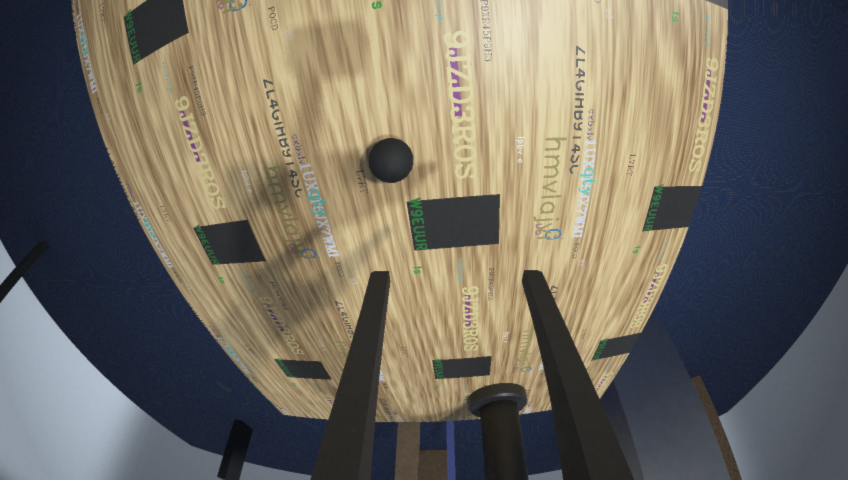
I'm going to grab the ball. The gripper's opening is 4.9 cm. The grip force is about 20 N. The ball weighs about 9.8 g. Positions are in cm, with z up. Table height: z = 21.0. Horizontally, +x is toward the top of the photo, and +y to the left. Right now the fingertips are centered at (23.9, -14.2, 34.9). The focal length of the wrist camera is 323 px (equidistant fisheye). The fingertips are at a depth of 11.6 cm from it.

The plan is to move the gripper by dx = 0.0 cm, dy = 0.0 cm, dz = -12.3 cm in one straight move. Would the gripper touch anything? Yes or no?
Yes

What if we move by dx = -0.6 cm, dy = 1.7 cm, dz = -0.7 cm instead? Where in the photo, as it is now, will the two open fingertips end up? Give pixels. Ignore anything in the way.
(350, 275) and (474, 275)

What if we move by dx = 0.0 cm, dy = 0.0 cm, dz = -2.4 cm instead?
(395, 238) and (510, 238)

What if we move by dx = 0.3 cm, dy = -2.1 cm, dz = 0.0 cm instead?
(448, 270) and (575, 268)

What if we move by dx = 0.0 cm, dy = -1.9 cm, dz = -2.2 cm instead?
(439, 241) and (552, 241)

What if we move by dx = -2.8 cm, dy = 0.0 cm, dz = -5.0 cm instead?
(402, 253) and (492, 253)

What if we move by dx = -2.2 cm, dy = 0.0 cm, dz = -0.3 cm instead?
(394, 309) and (511, 308)

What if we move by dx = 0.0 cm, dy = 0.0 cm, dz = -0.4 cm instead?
(390, 269) and (520, 268)

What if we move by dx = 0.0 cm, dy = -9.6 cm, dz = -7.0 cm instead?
(570, 192) and (636, 196)
